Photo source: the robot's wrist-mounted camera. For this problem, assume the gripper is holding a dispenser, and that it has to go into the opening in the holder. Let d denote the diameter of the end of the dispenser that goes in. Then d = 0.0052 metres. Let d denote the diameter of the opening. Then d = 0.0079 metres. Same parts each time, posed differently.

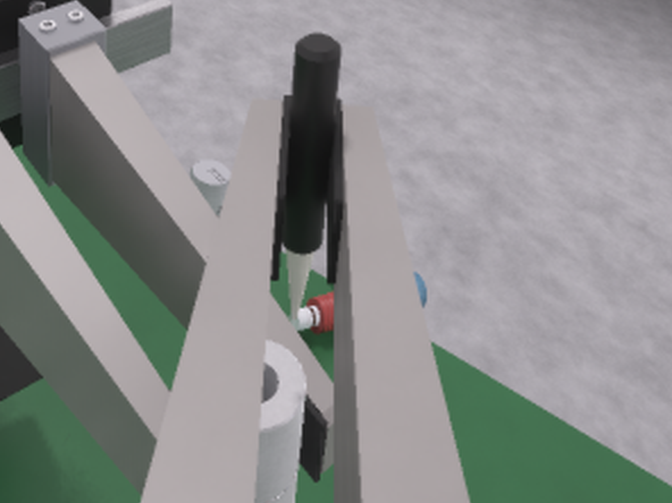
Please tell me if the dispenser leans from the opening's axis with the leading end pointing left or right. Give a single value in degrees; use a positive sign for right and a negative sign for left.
0.0
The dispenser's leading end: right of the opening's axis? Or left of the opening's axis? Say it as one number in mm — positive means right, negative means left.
5.8
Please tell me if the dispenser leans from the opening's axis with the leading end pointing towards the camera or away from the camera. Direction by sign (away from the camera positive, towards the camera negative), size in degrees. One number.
0.0
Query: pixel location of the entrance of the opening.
(256, 382)

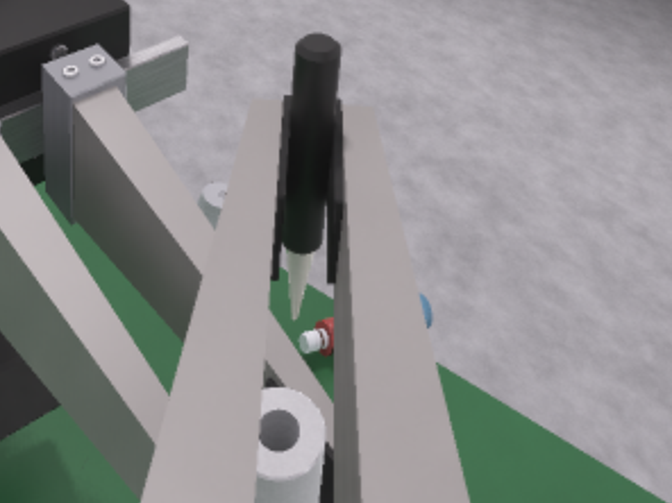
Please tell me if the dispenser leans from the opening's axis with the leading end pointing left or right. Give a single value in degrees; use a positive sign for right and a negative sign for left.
0.0
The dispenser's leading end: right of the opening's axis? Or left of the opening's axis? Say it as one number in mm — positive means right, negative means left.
1.1
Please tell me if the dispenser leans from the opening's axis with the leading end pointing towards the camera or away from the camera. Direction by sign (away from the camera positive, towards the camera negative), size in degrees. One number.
0.0
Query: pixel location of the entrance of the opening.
(278, 430)

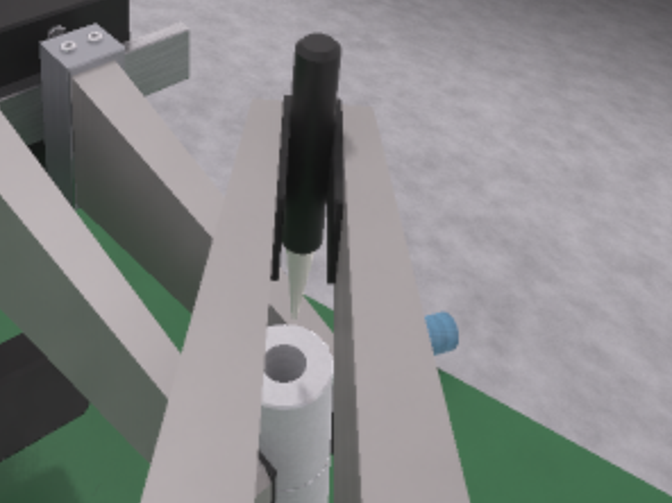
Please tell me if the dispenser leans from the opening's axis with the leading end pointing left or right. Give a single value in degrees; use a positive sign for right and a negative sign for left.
-2.7
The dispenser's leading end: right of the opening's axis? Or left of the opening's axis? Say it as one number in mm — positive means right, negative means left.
1.6
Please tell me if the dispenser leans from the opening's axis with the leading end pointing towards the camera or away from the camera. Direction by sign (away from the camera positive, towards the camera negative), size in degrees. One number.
4.5
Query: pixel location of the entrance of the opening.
(284, 363)

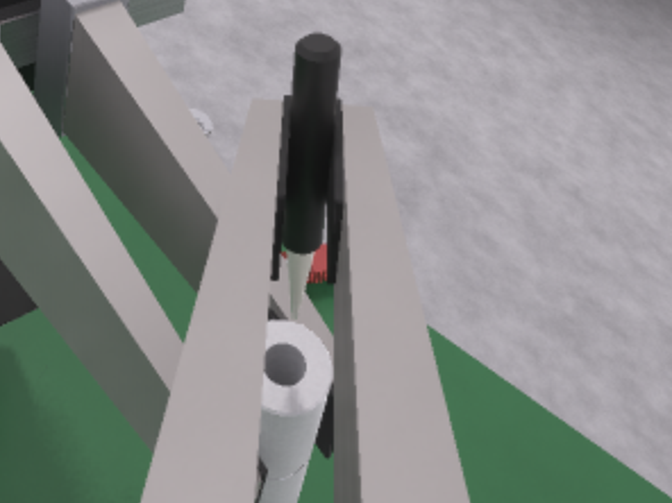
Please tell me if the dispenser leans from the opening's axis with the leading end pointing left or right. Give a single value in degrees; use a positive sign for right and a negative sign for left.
6.6
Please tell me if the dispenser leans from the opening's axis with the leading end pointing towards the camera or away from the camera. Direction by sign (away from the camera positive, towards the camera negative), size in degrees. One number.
-2.4
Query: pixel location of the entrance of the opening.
(284, 364)

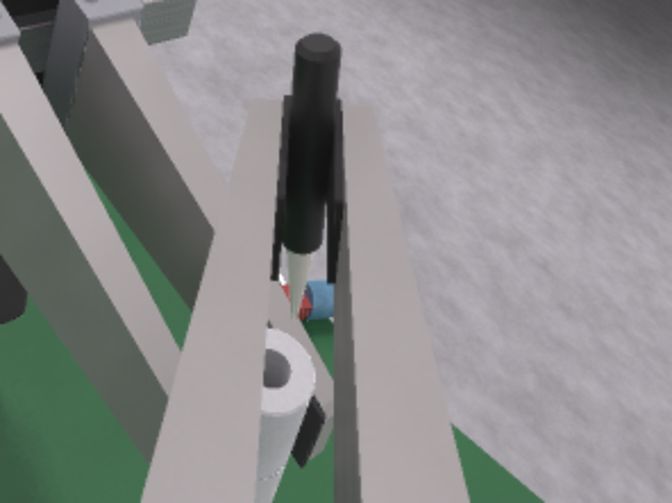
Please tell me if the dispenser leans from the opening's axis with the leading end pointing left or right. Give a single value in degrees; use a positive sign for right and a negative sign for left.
10.4
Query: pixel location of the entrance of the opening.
(270, 368)

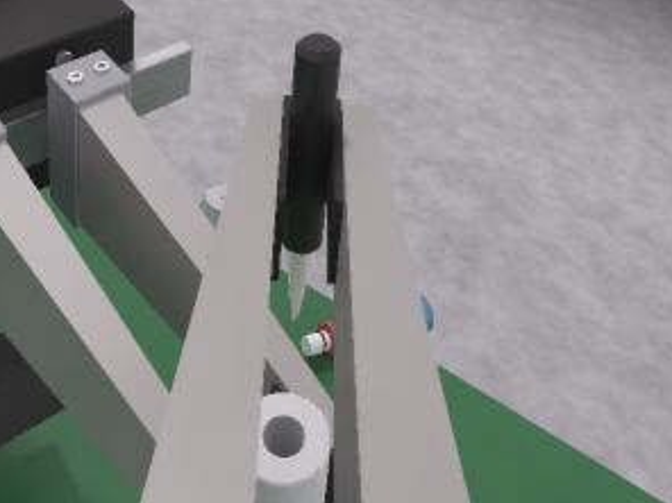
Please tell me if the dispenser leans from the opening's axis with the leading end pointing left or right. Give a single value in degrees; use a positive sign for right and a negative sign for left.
0.0
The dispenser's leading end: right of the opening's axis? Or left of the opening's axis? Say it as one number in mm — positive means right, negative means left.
0.0
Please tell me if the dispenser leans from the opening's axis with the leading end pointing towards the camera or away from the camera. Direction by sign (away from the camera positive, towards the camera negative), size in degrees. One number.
0.0
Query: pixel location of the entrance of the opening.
(283, 435)

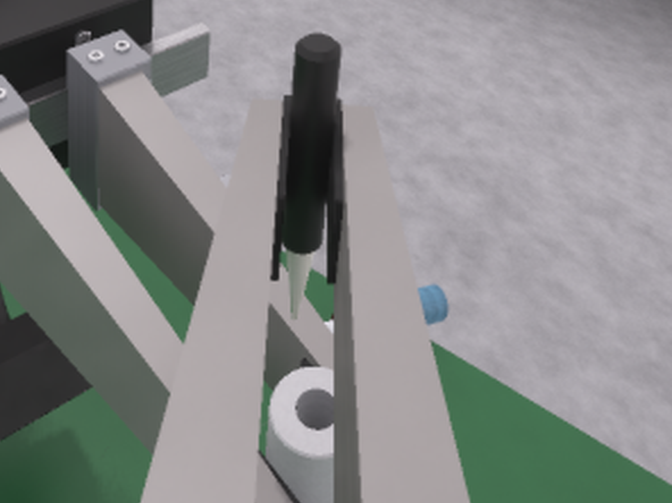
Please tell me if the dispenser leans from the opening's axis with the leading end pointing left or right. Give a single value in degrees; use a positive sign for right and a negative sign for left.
0.0
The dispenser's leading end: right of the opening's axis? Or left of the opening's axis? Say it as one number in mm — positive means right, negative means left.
-5.6
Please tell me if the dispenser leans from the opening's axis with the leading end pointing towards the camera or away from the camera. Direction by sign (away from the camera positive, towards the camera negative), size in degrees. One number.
0.0
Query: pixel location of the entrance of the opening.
(317, 408)

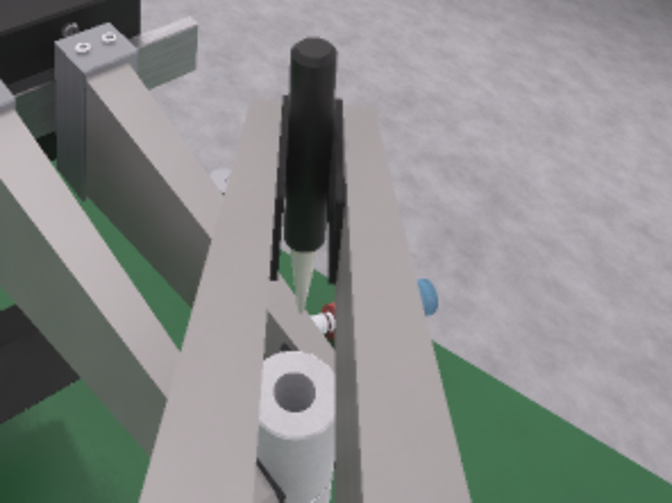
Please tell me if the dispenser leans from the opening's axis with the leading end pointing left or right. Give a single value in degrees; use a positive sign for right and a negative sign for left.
1.6
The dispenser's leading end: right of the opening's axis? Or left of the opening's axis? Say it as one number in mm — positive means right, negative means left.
-0.2
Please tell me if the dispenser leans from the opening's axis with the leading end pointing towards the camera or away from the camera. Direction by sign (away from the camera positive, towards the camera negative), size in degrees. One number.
2.6
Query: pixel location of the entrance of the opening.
(294, 391)
